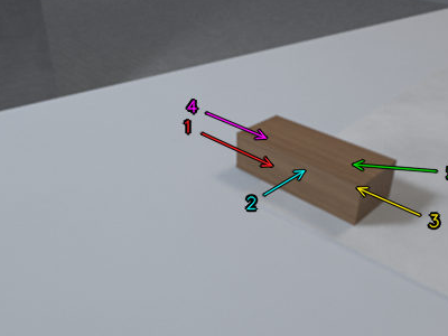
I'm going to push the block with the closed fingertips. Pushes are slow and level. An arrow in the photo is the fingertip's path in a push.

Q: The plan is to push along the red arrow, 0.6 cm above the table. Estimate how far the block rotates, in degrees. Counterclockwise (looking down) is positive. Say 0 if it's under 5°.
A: 11
